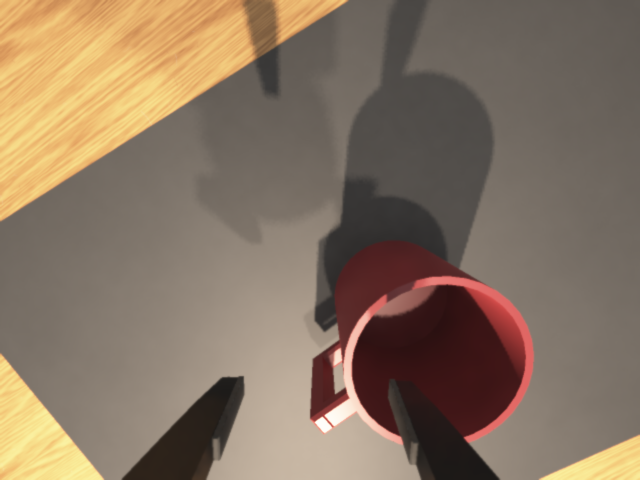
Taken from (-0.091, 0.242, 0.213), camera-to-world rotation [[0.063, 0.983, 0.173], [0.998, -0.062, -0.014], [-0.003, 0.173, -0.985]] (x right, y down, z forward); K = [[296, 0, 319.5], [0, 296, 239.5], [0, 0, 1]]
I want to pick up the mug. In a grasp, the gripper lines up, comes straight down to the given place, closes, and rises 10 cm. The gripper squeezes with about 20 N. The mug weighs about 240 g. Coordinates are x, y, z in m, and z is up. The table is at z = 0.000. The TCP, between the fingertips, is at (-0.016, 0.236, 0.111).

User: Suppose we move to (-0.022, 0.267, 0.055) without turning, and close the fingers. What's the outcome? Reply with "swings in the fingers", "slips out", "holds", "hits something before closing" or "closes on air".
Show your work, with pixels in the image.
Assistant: Open fingertips: (323, 307) and (421, 309)
Their height above the table: 0.055 m
Way in: clear.
The fingers overlap it by 0.035 m from their tips.
Width at the pads: 0.006 m
Once gripped, the pads press on it head-on.
Weight: about 240 g
Center of mass: (398, 323), 0.038 m horizontally from the middle of where it's gripped
The pads can hold that.
Answer: holds

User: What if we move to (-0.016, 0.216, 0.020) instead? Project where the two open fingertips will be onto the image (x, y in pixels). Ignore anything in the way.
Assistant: (249, 299) and (330, 301)

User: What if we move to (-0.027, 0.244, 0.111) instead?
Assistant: (261, 358) and (408, 361)

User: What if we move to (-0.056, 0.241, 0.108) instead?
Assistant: (250, 280) and (398, 283)

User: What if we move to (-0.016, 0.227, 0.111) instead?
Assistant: (221, 386) and (365, 389)

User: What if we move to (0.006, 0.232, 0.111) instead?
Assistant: (240, 435) and (379, 439)

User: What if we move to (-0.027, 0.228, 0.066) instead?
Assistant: (248, 311) and (352, 314)

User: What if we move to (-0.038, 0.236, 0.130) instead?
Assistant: (221, 361) and (400, 365)
